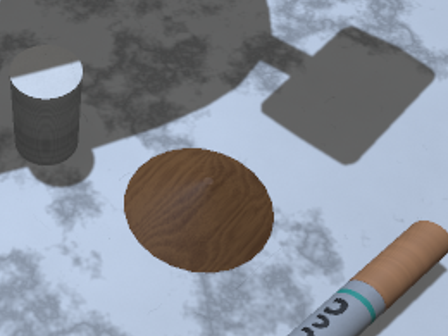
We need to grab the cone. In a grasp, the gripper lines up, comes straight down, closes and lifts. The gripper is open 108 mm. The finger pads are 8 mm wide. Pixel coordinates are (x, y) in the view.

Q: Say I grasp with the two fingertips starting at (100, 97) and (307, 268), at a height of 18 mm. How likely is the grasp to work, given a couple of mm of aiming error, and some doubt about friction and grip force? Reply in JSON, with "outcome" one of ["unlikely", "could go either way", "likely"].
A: {"outcome": "unlikely"}
